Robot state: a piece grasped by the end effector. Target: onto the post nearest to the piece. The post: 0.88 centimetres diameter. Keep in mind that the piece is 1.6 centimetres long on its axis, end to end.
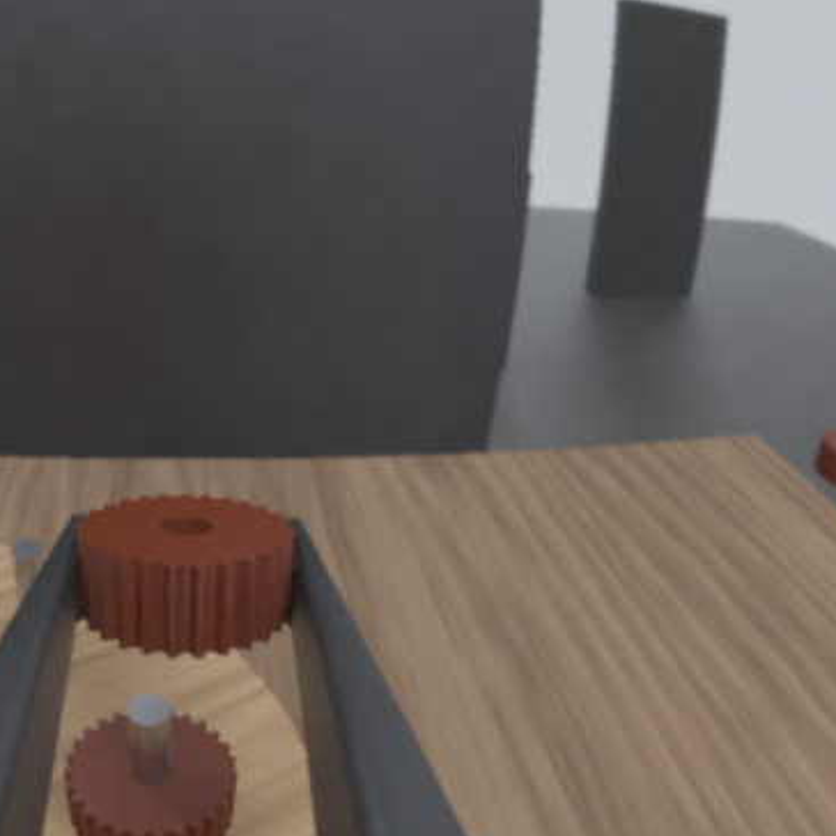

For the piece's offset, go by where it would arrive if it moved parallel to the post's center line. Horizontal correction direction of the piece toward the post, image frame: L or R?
L
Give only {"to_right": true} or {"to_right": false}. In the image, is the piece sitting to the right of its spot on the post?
{"to_right": true}
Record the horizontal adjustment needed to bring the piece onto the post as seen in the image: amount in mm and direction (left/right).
6.6 mm left
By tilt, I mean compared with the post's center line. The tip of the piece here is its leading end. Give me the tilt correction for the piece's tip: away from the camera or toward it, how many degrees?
Away from the camera, 16°
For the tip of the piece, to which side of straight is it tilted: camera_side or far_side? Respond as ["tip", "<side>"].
["tip", "camera_side"]
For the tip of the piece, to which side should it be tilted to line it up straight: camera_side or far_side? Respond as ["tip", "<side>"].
["tip", "far_side"]
